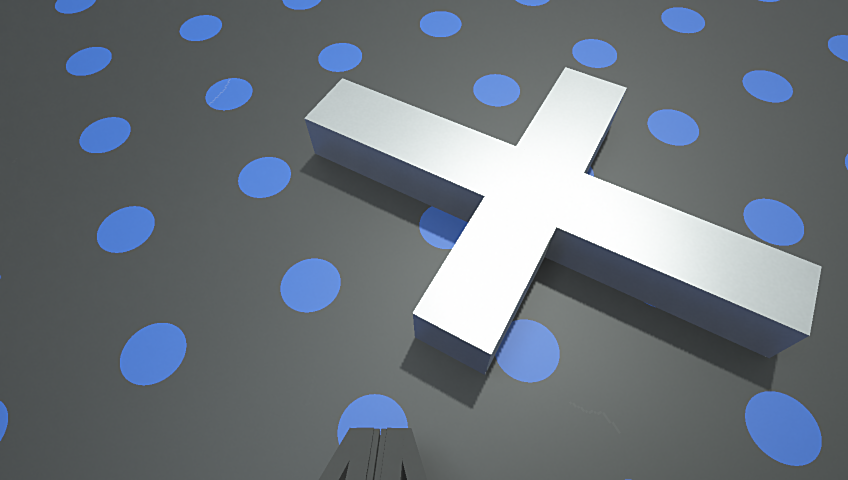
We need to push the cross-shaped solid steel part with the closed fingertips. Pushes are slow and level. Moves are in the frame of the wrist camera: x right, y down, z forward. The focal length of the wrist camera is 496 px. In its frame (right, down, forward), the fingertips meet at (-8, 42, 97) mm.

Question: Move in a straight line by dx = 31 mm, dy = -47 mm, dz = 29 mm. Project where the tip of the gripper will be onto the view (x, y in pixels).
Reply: (514, 220)

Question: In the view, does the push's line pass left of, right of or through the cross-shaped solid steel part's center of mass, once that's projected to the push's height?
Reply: Through it

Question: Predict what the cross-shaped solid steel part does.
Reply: It slides along with almost no turn.

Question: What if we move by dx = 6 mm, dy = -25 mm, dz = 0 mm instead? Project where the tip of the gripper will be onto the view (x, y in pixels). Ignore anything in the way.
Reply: (414, 331)

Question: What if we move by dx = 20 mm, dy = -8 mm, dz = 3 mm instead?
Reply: (480, 409)

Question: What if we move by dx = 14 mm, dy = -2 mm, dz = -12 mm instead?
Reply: (457, 473)

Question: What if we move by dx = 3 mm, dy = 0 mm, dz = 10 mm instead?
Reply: (402, 436)
